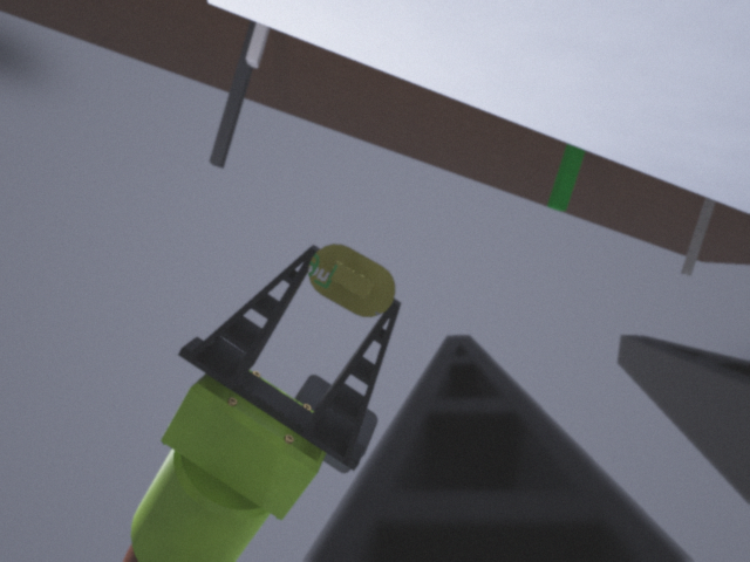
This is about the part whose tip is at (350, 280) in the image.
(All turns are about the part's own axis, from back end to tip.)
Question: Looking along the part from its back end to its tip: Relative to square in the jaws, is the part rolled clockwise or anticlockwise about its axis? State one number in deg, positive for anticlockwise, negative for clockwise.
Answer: -4
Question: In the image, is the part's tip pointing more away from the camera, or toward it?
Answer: Toward
